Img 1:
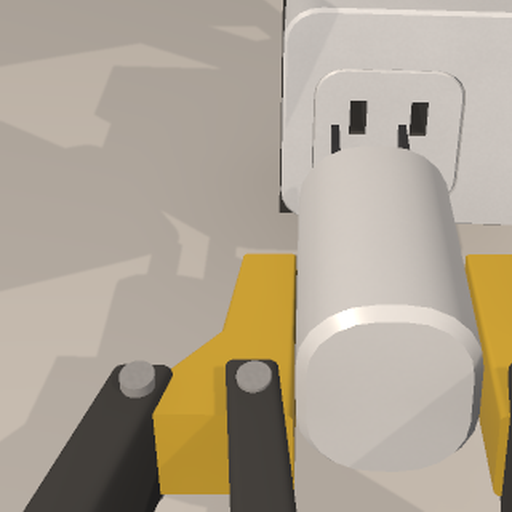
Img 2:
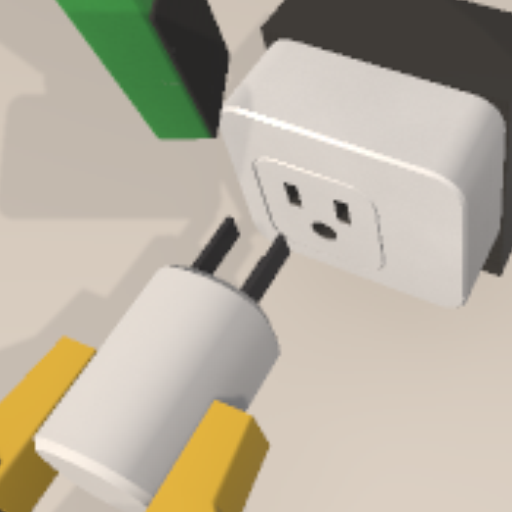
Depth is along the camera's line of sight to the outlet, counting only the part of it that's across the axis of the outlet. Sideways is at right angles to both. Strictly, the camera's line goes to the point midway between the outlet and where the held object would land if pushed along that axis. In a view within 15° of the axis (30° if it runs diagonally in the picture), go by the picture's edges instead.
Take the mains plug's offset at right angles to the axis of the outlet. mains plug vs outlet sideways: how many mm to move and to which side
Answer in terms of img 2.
6.8 mm, right
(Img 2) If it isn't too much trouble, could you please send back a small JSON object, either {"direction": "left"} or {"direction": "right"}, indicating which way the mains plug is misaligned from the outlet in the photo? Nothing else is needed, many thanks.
{"direction": "left"}
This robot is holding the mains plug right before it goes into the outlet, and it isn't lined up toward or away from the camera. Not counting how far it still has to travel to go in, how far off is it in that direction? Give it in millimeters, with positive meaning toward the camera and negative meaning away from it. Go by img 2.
+2.3 mm
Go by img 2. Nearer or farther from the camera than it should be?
nearer
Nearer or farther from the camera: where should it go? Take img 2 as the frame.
farther
